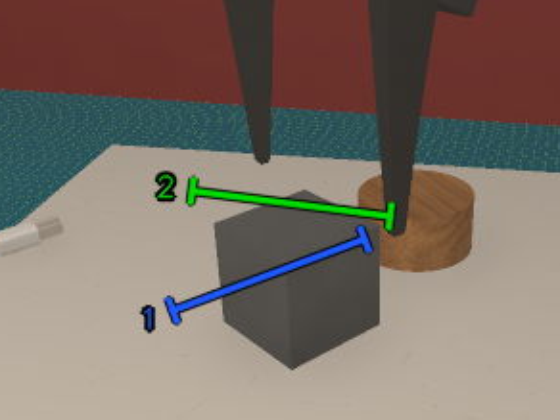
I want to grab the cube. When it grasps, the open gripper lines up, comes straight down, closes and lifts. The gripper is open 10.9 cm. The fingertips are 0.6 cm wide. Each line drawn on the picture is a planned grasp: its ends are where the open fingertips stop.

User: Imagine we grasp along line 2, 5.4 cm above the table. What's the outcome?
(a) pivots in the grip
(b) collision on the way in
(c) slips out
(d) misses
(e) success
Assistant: c
